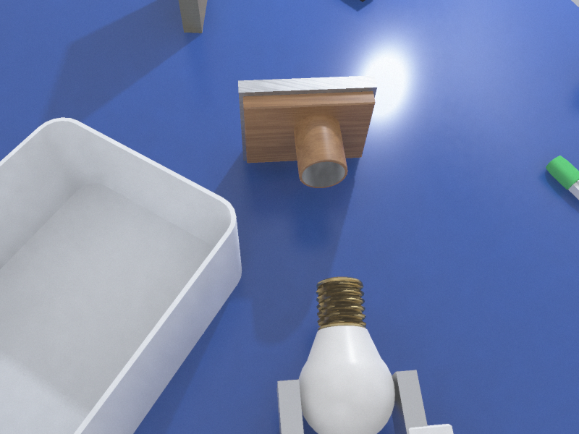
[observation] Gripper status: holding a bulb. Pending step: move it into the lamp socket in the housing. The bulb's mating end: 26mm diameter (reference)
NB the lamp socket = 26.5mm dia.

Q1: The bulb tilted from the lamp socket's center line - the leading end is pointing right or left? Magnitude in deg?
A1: right, 5 degrees
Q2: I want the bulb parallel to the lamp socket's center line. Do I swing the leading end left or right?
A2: left
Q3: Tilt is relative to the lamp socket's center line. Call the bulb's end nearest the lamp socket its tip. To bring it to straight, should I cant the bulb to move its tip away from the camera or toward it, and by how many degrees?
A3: Tip away from the camera, 5°
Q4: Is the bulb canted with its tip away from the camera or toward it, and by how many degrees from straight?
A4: Tip toward the camera, 5°
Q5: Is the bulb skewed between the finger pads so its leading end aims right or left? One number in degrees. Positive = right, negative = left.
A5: +4
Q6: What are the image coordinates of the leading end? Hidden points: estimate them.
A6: (339, 283)
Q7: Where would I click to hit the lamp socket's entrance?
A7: (323, 174)
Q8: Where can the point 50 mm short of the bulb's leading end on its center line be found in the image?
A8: (345, 379)
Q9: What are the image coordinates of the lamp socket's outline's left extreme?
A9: (302, 178)
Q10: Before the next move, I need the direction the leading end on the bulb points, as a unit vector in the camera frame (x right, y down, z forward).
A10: [-0.02, -0.90, 0.43]
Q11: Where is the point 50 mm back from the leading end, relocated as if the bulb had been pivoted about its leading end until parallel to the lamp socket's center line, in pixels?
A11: (353, 377)
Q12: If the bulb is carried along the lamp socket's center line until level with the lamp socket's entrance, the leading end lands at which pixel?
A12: (323, 174)
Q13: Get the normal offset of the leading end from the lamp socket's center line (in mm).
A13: 0.1 mm
